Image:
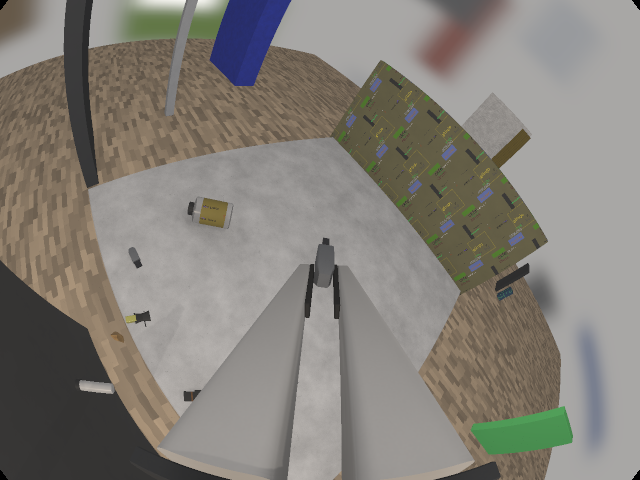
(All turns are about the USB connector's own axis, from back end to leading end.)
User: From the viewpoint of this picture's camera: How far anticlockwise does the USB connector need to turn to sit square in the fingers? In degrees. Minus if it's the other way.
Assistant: 8.3
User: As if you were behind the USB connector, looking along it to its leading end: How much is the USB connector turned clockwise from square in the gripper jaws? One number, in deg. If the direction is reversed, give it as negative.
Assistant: 8.3
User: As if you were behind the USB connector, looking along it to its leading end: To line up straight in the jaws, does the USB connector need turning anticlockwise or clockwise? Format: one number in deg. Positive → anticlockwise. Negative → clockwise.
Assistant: 8.3
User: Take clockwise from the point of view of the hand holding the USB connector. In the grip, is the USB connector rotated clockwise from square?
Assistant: yes
